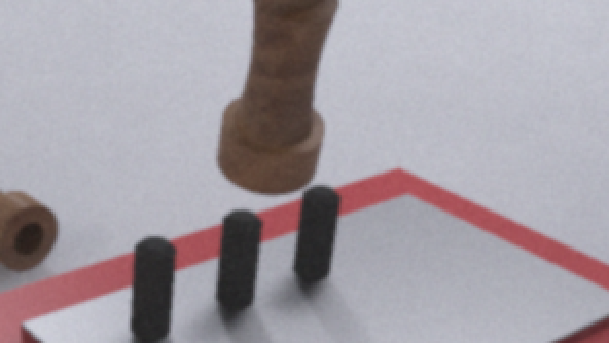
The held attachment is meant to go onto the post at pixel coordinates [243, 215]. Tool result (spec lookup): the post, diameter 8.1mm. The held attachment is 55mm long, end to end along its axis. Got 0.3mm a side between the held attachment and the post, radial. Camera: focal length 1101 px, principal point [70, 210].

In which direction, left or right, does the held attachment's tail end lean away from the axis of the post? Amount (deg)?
right, 3°
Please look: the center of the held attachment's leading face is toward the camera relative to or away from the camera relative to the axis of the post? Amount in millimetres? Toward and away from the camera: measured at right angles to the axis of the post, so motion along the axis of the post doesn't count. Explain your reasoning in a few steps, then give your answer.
Lower end at [266, 163], post at [243, 215]
Gap along the axis ≈ 18.2 mm
Pushed straight on, it lands at [255, 252]
Its miss has a component of 36.1 px toward the camera
Scale that way ≈ 2.4 px/mm
Offset = 36.1 / 2.4 = 15.0 mm
Final answer: toward, 15.0 mm
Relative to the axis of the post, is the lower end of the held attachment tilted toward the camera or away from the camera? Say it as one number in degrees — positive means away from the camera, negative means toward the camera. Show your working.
If it were straight, the held attachment would be seen about 66° from end-on
It's seen about 51° from end-on
Its tail end leans 66 - 51 = 15° toward the camera, so its lower end points away from the camera
Final answer: 15
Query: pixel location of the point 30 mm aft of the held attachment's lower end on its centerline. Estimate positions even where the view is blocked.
[291, 21]
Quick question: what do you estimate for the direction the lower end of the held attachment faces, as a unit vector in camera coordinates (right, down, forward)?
[-0.02, 0.73, 0.68]
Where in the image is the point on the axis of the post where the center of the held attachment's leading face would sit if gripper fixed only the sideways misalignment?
[252, 130]
